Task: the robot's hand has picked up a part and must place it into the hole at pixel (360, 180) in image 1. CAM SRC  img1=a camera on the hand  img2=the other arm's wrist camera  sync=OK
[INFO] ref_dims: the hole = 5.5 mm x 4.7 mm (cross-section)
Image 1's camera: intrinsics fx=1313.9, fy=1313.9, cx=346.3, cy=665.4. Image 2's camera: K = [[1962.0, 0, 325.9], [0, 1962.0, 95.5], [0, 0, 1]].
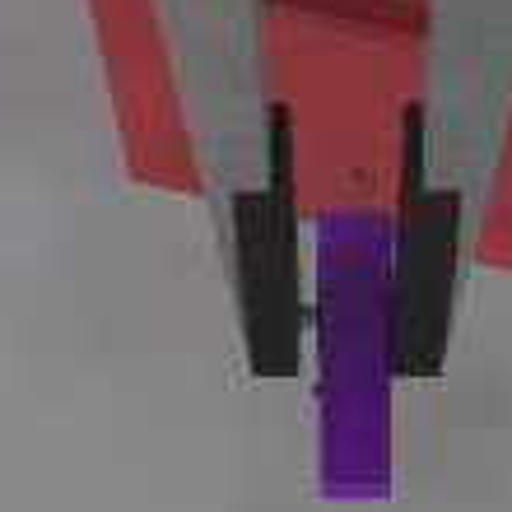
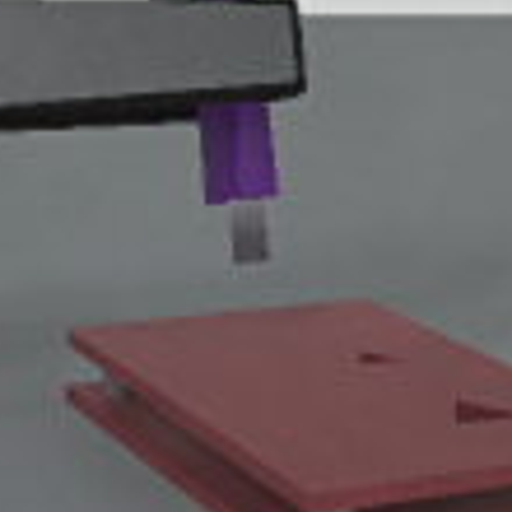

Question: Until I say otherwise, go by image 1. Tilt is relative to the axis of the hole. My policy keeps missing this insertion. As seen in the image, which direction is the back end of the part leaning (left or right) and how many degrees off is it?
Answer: Right, 15.4 degrees
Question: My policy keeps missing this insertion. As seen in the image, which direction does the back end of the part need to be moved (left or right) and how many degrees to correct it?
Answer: Left, 15.4 degrees
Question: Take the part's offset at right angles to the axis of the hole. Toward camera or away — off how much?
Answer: 16.5 mm toward the camera.
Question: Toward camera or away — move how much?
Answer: 16.5 mm away from the camera.
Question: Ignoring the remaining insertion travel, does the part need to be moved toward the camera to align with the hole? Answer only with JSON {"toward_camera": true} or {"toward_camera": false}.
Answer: {"toward_camera": false}
